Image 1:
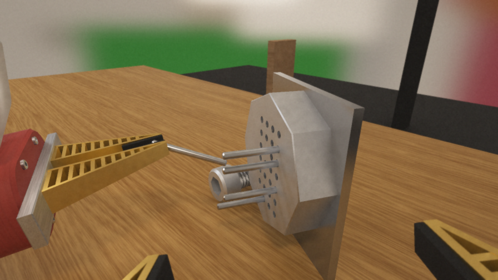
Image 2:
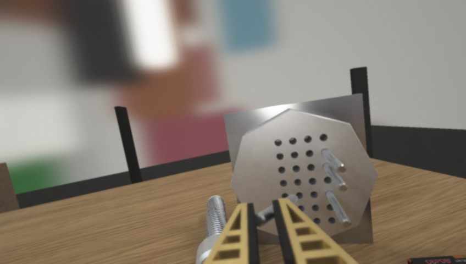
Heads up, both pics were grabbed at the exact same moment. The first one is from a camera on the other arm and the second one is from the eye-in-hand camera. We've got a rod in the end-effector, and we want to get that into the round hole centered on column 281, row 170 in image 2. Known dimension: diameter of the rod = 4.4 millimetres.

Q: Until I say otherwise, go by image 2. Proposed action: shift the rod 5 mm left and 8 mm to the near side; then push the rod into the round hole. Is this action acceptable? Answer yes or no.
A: No. Tilt the rod's back end 16° right and 18° to the far side, pivoting on its tip. Then make that move, and push it straight in.
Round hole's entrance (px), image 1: (261, 145)
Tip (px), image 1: (226, 163)
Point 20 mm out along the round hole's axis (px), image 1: (233, 148)
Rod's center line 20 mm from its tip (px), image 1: (196, 155)
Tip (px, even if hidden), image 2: (294, 198)
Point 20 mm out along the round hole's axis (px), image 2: (282, 181)
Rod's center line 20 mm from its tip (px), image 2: (283, 204)
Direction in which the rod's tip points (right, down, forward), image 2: [0.49, 0.11, 0.86]
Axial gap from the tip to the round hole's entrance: 26 mm
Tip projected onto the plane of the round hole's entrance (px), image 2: (290, 180)
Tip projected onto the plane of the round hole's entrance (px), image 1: (263, 158)
